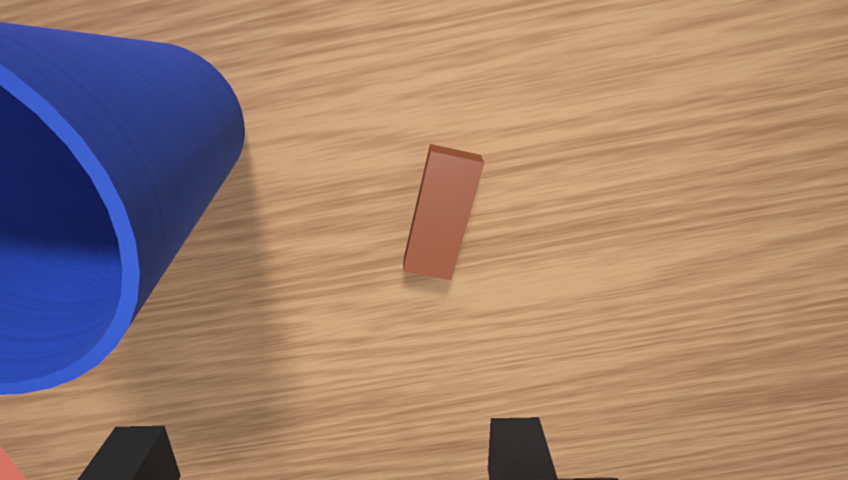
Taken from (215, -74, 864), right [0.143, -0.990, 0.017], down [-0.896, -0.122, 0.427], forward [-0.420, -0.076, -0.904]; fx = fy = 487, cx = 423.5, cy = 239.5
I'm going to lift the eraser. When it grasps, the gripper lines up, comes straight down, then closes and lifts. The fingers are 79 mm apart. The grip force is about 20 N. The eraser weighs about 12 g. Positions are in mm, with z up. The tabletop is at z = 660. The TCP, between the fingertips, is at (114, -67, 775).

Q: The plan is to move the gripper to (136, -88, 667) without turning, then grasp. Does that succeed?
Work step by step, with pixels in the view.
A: Open fingertips: (331, 215) and (512, 211)
Their height above the table: 7 mm
Way in: clear.
The fingers overlap it by 5 mm from their tips.
Width at the pads: 23 mm
Once gripped, the pads press on it head-on.
Weight: about 12 g
Center of mass: (440, 214), 1 mm horizontally from the middle of where it's gripped
The pads can hold that.
Answer: Yes.
